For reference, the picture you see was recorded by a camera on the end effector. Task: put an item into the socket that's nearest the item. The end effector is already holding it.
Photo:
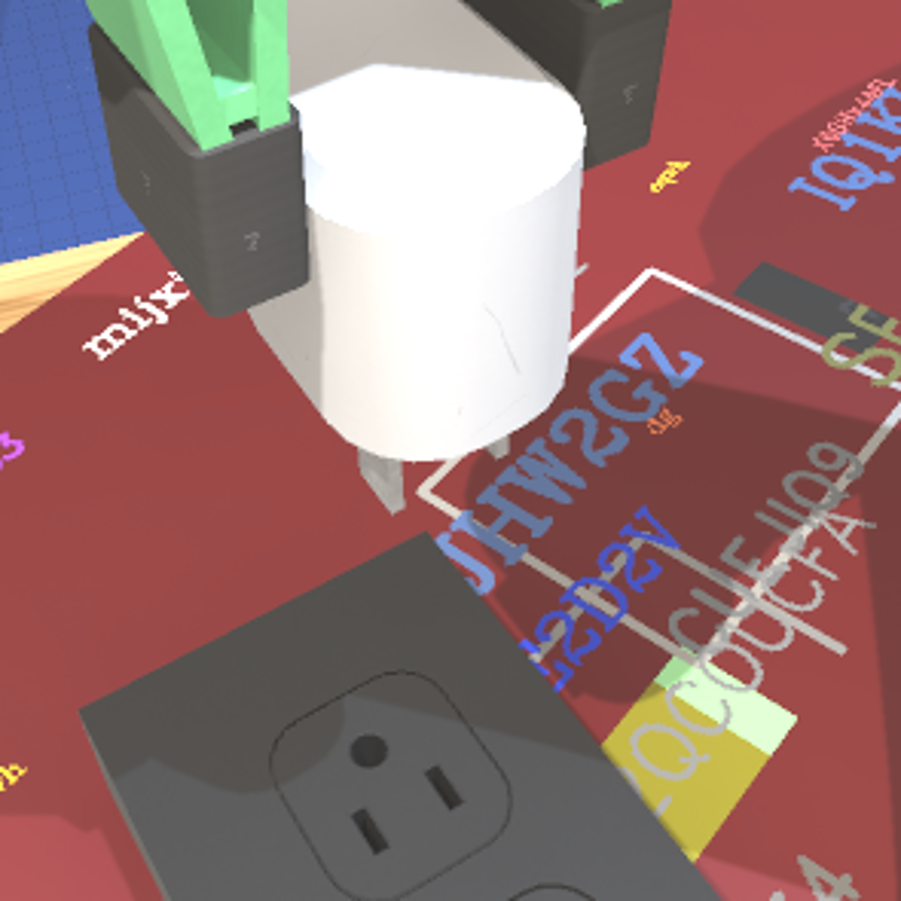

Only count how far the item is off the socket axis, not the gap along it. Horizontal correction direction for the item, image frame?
left
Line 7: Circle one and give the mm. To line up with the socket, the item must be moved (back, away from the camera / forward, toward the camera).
Back, away from the camera, 2.2 mm
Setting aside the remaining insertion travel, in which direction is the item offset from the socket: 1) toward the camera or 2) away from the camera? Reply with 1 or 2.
1
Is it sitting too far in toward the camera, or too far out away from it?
Too far in toward the camera
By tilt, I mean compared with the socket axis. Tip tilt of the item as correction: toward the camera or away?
As correction, the tip should be tilted 3° toward the camera.
